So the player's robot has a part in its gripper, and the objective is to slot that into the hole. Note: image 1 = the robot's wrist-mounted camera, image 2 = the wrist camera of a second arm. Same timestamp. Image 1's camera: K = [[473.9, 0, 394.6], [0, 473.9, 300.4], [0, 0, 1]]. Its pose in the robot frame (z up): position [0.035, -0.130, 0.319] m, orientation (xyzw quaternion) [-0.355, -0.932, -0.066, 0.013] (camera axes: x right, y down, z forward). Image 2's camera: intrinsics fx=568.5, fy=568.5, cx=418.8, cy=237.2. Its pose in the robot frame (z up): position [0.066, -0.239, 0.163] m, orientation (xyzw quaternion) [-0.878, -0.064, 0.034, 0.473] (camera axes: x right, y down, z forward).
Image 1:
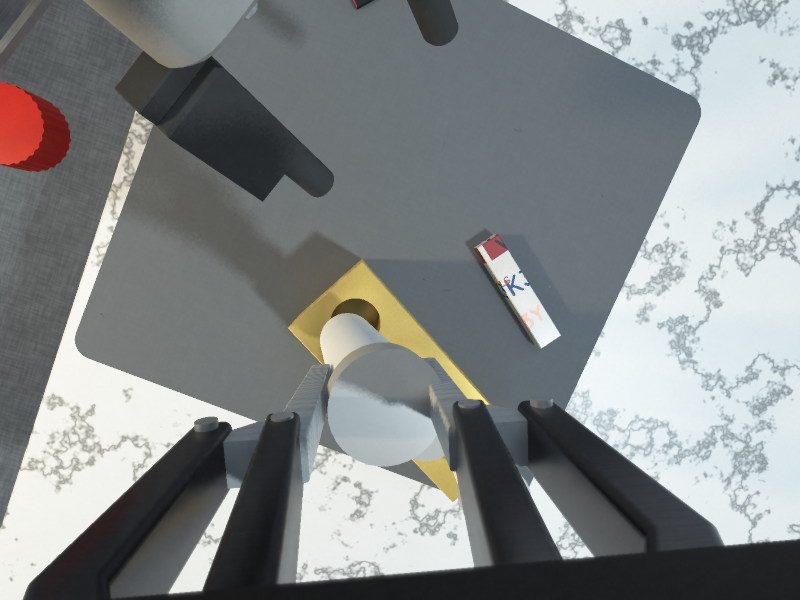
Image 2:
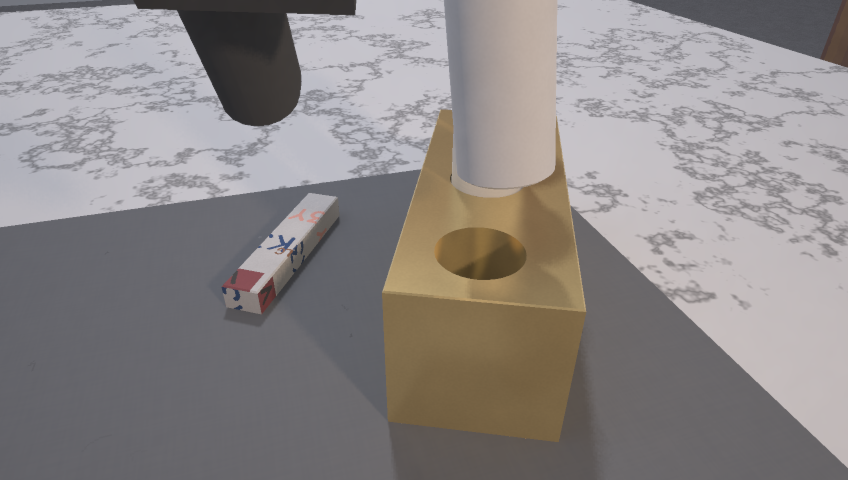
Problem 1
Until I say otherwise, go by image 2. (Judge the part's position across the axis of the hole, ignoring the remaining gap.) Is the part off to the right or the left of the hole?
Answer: It's off to the right.
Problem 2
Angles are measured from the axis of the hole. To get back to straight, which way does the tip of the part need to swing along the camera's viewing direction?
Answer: Away from the camera
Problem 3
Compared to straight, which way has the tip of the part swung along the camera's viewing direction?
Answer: Toward the camera
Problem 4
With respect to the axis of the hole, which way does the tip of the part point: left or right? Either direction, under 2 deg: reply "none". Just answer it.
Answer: Right
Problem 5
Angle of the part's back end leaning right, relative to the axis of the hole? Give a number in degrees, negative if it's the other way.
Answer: -6
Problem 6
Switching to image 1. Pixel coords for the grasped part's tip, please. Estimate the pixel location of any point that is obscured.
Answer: (347, 339)
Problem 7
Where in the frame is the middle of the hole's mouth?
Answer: (355, 323)
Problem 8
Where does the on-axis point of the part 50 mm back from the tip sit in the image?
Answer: (360, 361)
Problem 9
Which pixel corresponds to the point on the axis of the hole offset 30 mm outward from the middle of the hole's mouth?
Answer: (354, 333)
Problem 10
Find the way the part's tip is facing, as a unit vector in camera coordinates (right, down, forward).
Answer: [-0.20, -0.08, 0.98]
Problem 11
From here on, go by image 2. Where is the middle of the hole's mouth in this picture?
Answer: (480, 251)
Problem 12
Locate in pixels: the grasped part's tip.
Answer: (505, 171)
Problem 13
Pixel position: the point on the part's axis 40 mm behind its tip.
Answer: (500, 11)
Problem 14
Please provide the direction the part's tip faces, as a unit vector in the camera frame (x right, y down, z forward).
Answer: [0.10, 0.87, 0.48]
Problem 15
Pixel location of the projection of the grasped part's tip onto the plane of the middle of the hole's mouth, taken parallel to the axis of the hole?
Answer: (497, 253)
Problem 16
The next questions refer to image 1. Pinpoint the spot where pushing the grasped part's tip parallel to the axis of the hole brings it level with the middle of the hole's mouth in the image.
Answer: (348, 329)
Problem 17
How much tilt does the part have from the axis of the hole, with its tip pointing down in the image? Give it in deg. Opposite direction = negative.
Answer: 2
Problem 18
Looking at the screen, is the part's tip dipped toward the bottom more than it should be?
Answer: Yes
